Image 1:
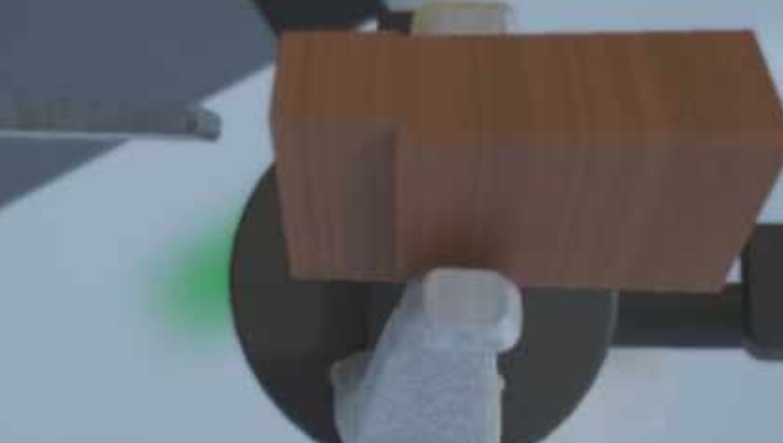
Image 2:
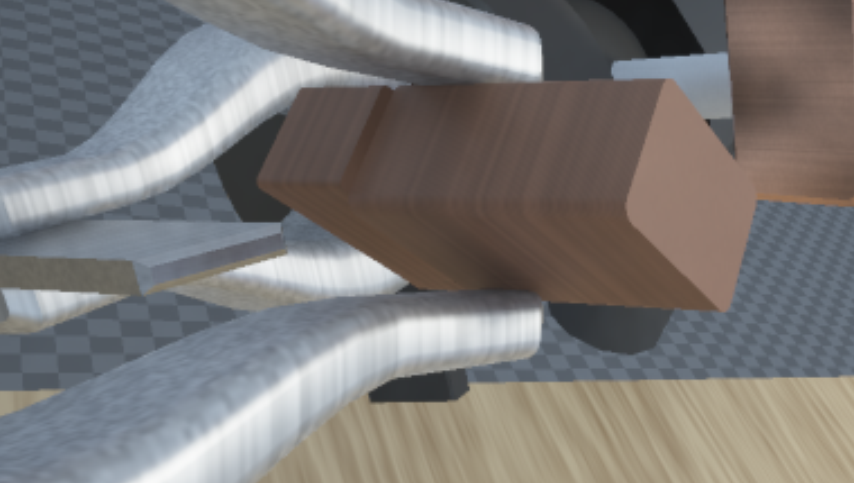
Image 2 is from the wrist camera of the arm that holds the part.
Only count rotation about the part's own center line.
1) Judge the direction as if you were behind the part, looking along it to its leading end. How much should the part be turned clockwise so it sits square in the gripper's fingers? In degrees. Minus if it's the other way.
-27
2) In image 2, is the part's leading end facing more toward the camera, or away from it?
away
